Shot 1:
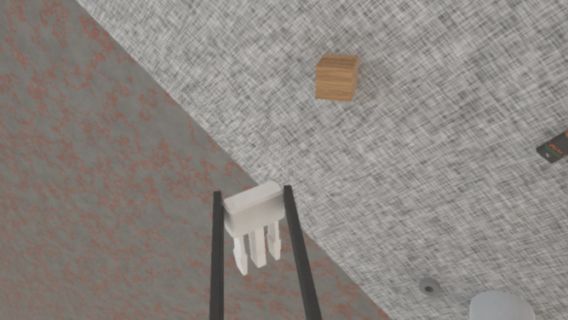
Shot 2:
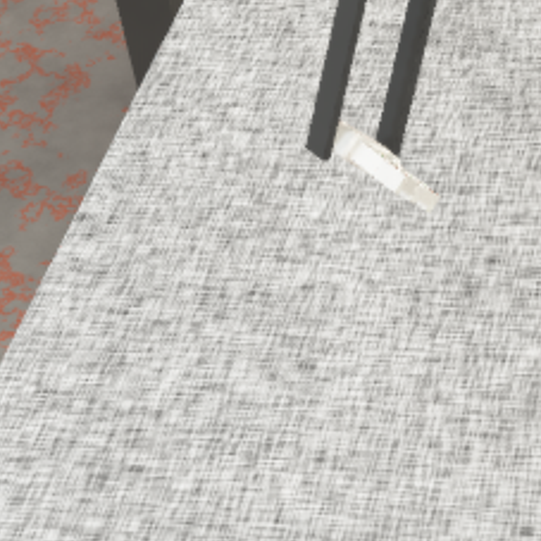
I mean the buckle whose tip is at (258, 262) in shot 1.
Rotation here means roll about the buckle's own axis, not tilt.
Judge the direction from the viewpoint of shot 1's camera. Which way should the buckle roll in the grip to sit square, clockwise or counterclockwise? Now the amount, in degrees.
clockwise, 25 deg

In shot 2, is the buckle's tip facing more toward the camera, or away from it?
toward

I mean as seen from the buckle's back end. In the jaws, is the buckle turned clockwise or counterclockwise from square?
counterclockwise
